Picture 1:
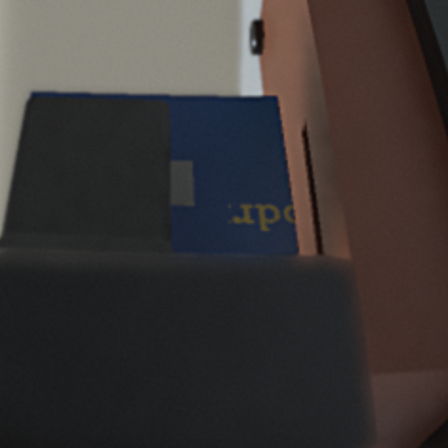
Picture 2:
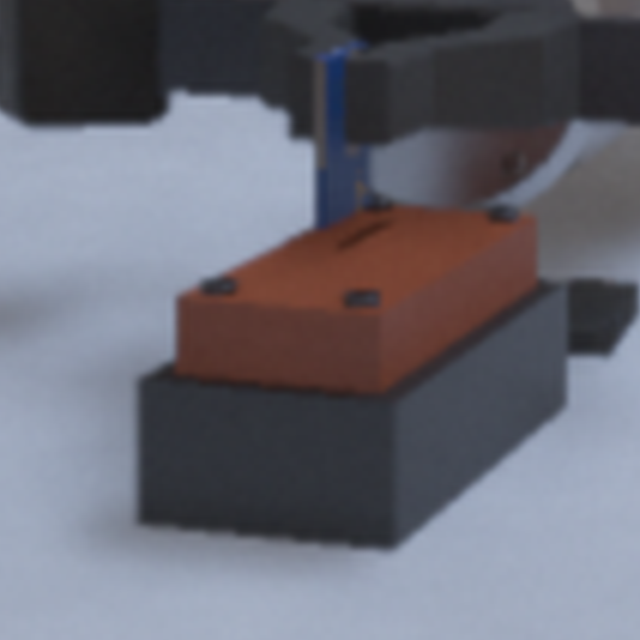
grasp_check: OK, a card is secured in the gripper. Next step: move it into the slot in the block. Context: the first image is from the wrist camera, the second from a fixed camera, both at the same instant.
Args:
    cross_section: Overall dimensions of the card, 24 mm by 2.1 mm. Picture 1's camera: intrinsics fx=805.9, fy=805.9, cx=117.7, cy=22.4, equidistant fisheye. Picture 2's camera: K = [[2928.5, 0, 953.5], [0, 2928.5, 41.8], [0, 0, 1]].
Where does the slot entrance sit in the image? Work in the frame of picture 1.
[313, 203]

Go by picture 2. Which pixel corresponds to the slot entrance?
[362, 234]

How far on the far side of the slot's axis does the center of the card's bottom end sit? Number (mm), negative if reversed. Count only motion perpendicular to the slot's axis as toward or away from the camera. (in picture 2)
-0.6

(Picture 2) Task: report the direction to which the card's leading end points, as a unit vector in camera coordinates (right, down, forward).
[-0.03, 0.99, 0.15]

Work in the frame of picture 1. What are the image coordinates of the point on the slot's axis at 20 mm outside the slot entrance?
[150, 202]

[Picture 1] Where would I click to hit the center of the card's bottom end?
[287, 174]

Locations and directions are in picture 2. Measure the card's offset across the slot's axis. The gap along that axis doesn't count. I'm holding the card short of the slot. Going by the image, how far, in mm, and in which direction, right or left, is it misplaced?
3.8 mm, left

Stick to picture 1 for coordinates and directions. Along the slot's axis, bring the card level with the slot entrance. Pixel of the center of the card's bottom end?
[316, 174]

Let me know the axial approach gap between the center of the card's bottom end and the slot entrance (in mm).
3.6 mm

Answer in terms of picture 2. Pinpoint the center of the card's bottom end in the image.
[342, 217]

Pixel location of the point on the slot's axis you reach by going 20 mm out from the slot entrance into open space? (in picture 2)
[363, 131]

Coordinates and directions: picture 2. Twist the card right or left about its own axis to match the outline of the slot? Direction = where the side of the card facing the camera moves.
left

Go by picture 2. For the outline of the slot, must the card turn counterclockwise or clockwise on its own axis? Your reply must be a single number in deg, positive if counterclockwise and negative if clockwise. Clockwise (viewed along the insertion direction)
-2

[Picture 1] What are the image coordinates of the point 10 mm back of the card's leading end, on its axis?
[204, 173]

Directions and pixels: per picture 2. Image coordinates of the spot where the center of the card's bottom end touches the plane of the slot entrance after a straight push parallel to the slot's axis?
[342, 235]
